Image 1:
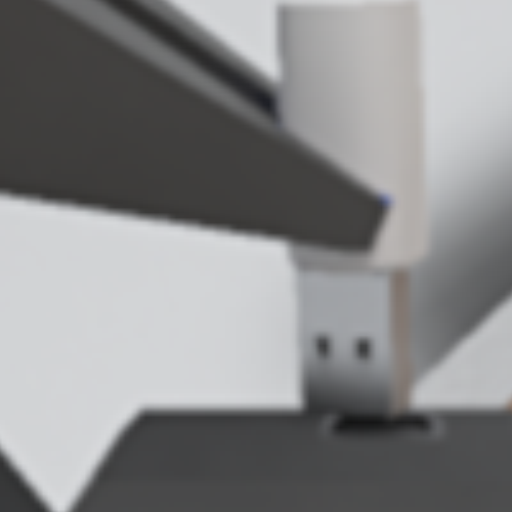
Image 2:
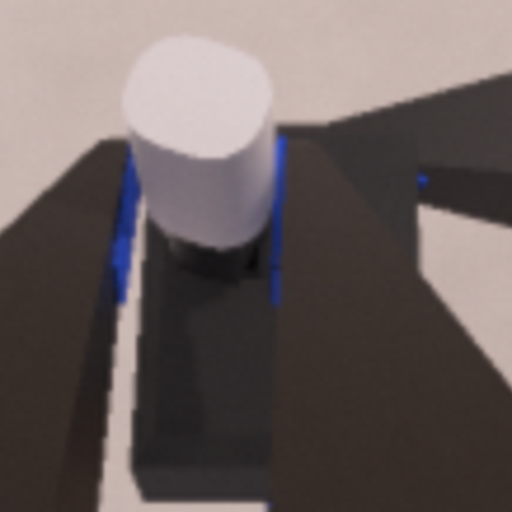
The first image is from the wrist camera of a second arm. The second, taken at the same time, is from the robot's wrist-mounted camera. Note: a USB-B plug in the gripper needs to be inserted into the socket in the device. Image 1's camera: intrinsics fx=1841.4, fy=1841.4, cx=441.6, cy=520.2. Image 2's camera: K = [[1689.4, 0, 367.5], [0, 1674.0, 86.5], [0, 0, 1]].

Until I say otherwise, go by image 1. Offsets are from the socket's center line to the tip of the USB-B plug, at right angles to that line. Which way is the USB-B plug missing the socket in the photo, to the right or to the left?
It's missing it to the left.

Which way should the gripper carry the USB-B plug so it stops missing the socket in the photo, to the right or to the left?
It should carry it to the right.
